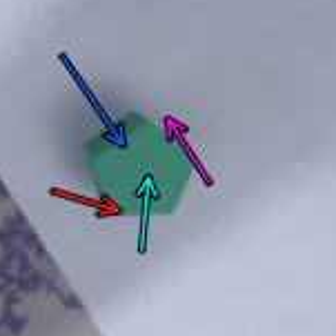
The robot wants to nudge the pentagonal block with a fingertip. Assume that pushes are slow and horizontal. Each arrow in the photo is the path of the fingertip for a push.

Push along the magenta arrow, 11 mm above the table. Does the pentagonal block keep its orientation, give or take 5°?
No.
